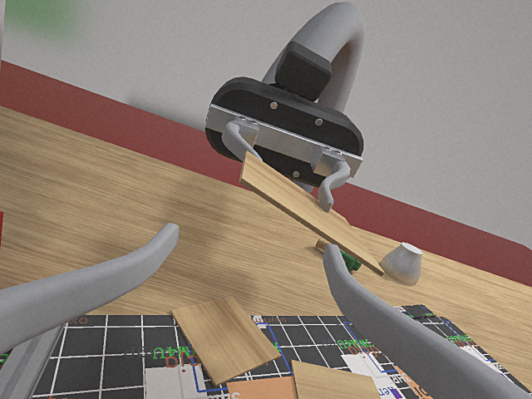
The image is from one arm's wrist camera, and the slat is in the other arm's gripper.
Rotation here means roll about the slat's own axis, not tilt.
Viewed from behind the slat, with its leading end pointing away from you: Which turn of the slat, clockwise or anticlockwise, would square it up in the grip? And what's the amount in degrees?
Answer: Clockwise, 16°
